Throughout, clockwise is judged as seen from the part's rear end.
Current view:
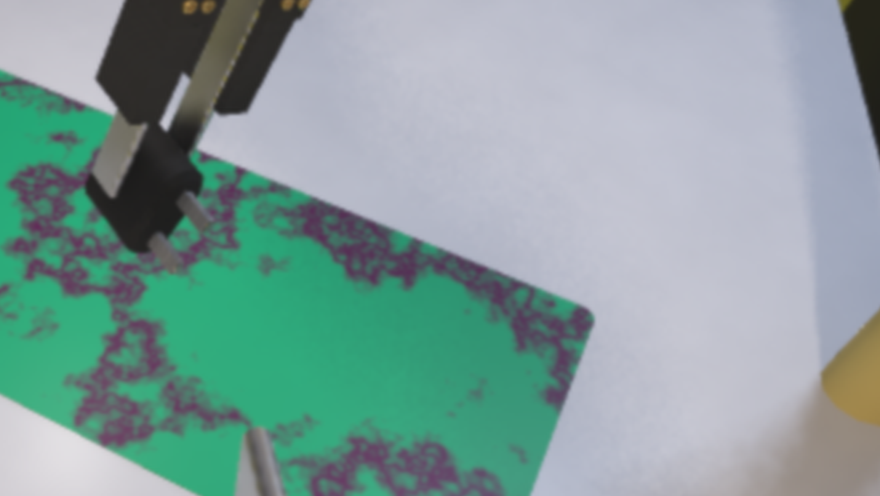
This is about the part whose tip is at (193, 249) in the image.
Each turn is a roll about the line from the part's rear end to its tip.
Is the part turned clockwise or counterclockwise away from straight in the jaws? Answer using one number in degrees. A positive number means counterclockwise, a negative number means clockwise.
15
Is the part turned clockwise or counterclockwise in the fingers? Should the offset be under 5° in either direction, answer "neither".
counterclockwise
